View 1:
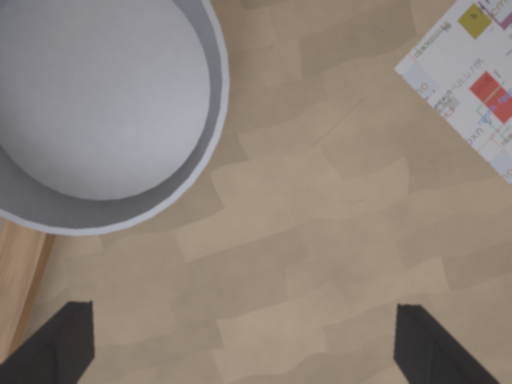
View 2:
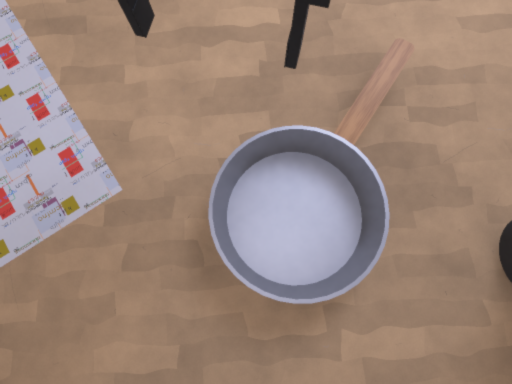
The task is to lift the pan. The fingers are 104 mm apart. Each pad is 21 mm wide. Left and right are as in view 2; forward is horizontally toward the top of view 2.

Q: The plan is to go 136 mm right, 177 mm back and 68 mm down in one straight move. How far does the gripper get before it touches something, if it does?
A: All the way
